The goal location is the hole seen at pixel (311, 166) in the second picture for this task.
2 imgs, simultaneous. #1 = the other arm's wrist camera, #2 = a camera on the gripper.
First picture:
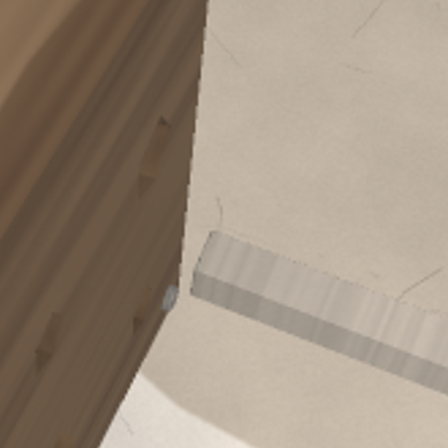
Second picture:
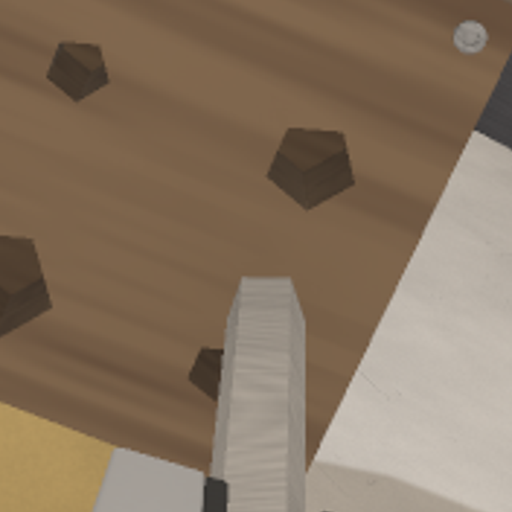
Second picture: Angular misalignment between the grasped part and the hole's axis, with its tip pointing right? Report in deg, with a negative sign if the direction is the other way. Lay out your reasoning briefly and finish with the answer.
Tip at (266, 306)
30 mm back along its center line: (259, 429)
If it were straight, that would be at (267, 413)
The difference has a component of 8.8 px left
At about 9.64 px/mm, that's 8.8 / 9.64 = 0.9 mm
Its rear end leans asin(0.9 / 30) = 2° that way, so its tip points right
=> 2

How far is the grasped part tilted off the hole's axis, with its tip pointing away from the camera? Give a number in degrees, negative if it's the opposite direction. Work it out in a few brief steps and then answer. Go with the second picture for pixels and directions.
Tip at (266, 306)
30 mm back along its center line: (259, 429)
If it were straight, that would be at (267, 413)
The difference has a component of 15.5 px away from the camera
At about 8.78 px/mm, that's 15.5 / 8.78 = 1.8 mm
Its rear end leans asin(1.8 / 30) = 3° that way, so its tip points toward the camera
=> -3

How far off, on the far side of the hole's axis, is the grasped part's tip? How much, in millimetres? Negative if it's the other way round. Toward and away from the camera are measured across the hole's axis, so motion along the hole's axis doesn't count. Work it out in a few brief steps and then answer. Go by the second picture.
The second picture: tip at (266, 306), hole at (311, 166)
The first picture: tip at (202, 259), hole at (153, 157)
Let g be the gap along the axis, d the offset away from the second picture's camera, and s the offset to the right in the second picture
s ≈ -6.6 mm
In the second picture it looks 16.4 mm out along the axis: 0.28 g + 0.96 d + 0.06 s = 16.4
In the first picture it looks 10.3 mm out along the axis: 0.97 g + 0.22 d + 0.06 s = 10.3
Solving: g = 7.6 mm, d = 15.3 mm
=> 15.3

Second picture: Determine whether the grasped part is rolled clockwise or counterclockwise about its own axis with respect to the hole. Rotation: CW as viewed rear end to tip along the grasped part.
counterclockwise

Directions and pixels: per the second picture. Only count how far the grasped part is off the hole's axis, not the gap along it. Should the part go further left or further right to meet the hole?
right

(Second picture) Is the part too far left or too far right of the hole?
left
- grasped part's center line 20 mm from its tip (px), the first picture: (345, 314)
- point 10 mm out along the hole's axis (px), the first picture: (229, 182)
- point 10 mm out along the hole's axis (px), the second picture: (314, 190)
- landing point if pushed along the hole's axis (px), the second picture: (265, 284)
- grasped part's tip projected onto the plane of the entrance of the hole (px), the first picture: (149, 241)
